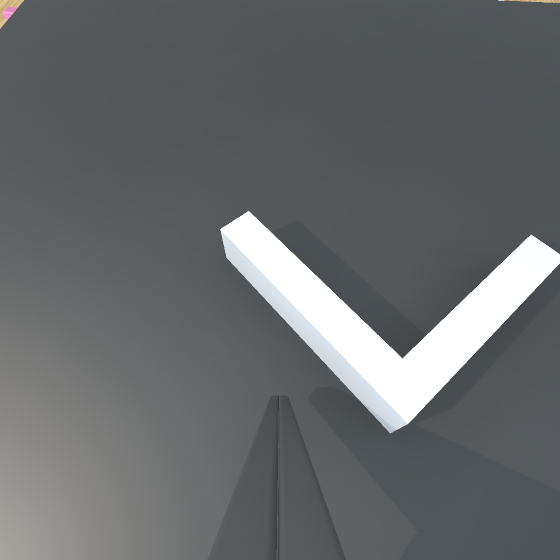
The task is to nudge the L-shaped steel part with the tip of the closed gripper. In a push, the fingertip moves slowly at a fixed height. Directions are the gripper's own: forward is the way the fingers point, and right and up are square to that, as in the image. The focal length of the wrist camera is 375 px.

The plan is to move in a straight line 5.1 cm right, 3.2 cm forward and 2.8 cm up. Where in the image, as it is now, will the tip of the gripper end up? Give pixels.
(385, 311)

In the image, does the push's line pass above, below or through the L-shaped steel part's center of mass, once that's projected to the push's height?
Through it

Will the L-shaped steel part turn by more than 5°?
No

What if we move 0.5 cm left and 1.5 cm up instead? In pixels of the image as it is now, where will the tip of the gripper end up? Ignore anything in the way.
(267, 369)

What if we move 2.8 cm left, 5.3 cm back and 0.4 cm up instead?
(179, 504)
